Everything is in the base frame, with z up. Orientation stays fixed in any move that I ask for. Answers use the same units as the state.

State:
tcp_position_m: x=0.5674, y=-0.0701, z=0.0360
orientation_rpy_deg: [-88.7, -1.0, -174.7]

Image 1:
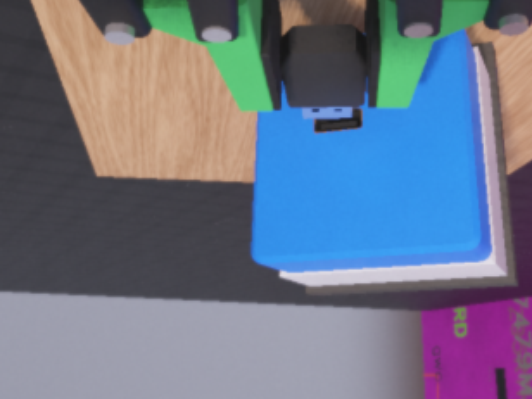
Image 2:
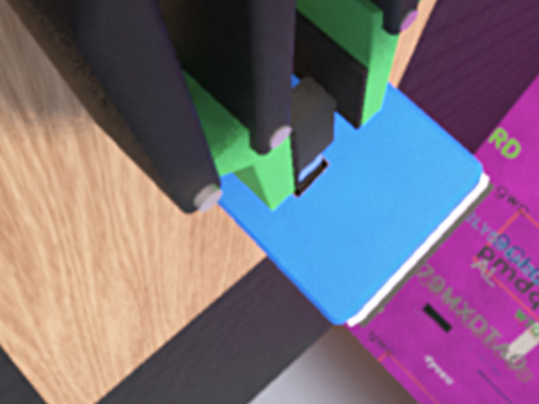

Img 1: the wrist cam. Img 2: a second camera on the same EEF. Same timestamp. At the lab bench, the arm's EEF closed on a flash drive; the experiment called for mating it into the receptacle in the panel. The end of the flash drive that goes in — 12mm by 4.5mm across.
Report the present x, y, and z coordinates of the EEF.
x=0.5674, y=-0.0701, z=0.0360
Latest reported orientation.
[-88.7, -1.0, -174.7]
